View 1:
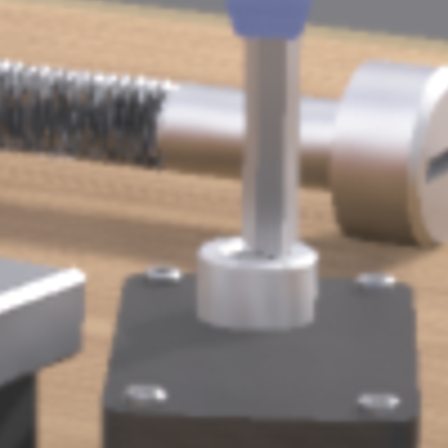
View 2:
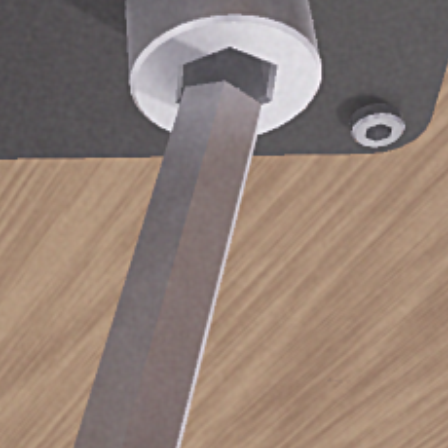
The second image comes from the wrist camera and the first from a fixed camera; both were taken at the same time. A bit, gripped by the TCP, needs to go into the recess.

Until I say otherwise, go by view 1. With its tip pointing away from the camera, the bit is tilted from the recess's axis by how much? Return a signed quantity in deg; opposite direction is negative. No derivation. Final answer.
18

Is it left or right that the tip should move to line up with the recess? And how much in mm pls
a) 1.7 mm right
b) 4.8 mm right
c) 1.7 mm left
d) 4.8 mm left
c

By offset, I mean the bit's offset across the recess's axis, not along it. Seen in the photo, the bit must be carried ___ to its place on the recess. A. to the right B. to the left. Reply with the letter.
B

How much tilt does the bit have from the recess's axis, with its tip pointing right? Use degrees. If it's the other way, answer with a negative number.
1

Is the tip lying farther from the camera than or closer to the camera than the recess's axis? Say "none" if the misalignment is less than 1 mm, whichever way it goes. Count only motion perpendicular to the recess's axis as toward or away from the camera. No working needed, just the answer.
none
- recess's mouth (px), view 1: (256, 251)
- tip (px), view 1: (269, 244)
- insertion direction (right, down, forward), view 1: [-0.02, 0.98, 0.20]
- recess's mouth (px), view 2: (226, 84)
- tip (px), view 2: (222, 106)
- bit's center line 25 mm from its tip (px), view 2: (149, 370)
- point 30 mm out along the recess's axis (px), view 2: (270, 429)
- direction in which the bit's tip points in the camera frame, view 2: [0.29, -0.65, 0.70]
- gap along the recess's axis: 1.0 mm
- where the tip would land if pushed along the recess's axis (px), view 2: (221, 96)
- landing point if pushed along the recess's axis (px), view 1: (269, 251)
